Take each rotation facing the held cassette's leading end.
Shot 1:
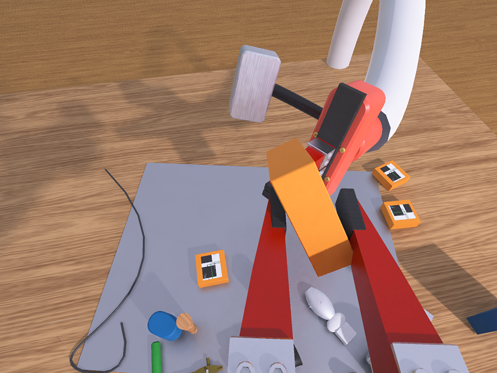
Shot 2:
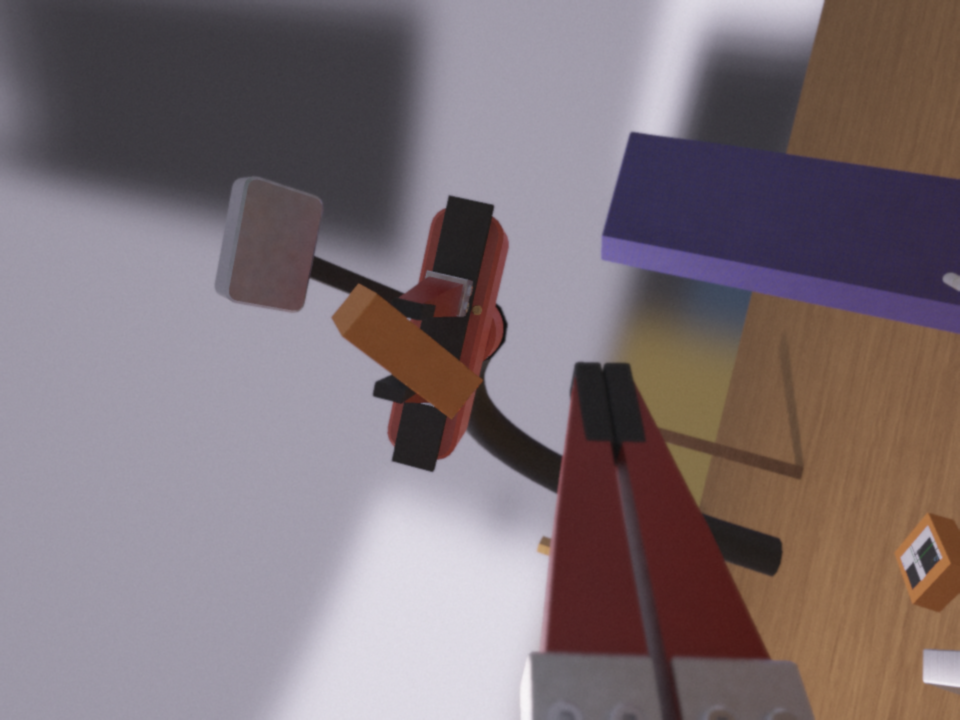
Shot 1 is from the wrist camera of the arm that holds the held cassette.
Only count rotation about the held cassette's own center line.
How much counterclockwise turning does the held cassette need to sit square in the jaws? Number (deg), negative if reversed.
27
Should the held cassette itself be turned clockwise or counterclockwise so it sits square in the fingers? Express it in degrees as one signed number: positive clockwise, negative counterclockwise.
-27
